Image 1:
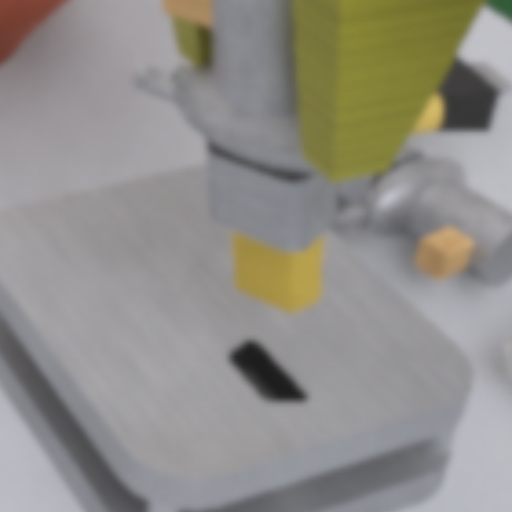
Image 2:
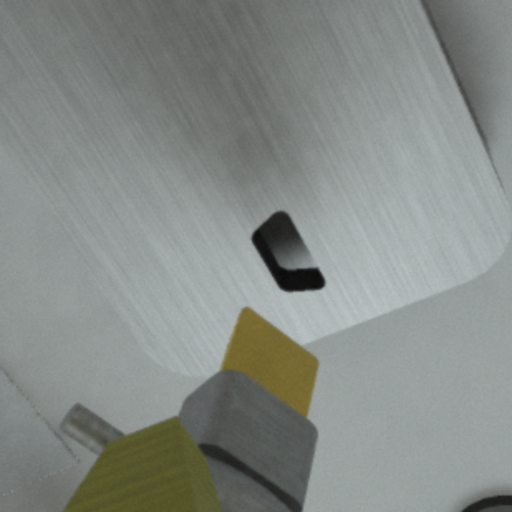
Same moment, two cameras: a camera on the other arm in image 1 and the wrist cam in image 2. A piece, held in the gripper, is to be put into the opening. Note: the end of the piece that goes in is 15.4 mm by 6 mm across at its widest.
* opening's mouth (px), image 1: (264, 373)
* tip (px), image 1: (272, 291)
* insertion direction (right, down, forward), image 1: [-0.03, 0.85, 0.52]
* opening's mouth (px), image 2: (286, 256)
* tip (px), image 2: (272, 342)
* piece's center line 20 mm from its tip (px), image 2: (245, 435)
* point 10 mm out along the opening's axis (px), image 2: (286, 289)
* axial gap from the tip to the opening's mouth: 2.03 cm
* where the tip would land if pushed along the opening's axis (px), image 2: (274, 270)
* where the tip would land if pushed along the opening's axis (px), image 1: (254, 383)
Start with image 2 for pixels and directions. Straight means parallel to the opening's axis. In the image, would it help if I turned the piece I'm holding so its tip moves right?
No
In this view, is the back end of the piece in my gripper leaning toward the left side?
Yes
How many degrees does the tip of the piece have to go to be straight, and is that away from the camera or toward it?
5°, away from the camera
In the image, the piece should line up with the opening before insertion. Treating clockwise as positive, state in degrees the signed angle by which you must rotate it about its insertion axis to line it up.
+24°
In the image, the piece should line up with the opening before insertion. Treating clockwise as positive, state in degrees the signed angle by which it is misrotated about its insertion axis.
-24°
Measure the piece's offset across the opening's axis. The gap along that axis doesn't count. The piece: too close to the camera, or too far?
Too far
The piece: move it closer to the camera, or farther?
Closer
